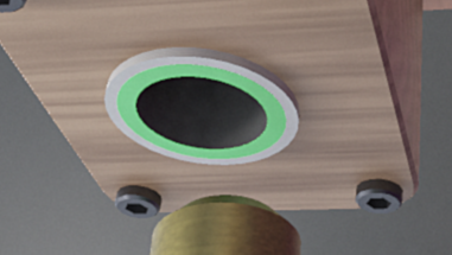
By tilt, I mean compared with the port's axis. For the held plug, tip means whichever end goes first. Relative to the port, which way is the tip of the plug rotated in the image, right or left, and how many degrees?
Left, 4 degrees

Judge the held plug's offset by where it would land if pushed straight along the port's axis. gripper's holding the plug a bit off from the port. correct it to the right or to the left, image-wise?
to the left

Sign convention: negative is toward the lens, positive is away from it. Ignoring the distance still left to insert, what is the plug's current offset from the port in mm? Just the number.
-6.3

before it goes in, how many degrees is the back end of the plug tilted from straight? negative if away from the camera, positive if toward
+3°
